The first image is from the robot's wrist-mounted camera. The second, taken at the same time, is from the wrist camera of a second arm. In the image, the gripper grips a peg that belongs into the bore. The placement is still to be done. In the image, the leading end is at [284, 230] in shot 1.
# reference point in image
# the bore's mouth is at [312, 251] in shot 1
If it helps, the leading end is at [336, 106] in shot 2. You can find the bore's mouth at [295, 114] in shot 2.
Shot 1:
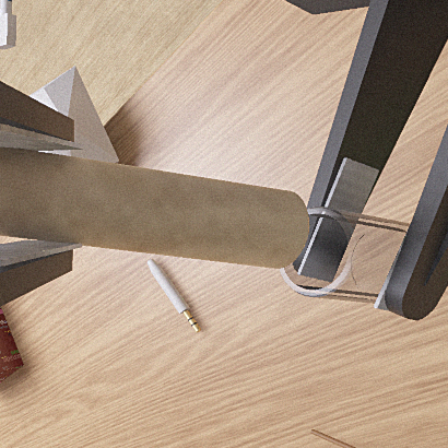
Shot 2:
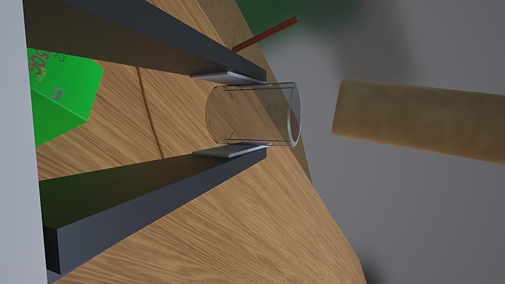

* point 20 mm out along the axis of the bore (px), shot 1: [246, 241]
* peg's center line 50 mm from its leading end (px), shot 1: [63, 199]
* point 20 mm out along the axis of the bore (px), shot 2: [361, 114]
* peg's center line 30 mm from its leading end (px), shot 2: [453, 123]
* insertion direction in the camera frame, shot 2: [-0.94, -0.03, 0.35]
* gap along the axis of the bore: 0.0129 m
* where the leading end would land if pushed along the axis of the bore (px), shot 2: [293, 107]
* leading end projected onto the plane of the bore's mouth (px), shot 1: [326, 237]

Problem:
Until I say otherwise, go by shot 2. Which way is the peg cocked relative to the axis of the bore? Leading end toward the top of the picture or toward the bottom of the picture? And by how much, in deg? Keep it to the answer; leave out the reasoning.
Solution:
up, 9 degrees

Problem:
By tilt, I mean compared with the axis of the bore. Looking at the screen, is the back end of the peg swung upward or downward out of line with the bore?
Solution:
downward

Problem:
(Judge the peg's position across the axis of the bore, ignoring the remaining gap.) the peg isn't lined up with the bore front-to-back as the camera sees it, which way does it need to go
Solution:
back, away from the camera

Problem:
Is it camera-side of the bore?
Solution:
Yes.
